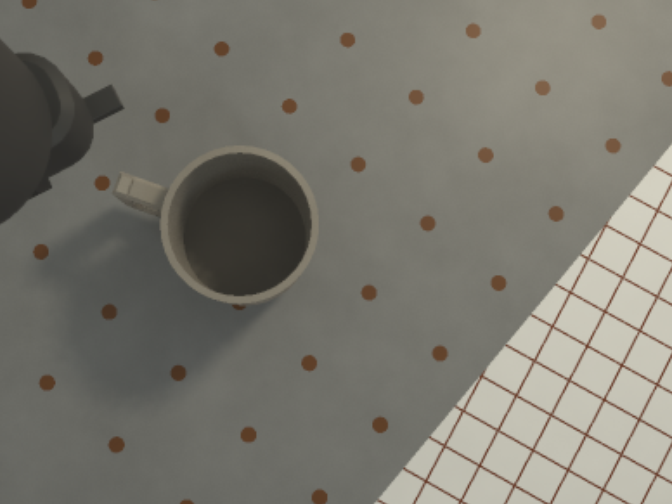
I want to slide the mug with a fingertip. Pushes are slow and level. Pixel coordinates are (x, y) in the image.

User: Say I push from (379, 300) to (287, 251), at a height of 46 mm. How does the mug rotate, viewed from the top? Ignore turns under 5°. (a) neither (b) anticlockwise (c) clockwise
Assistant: a
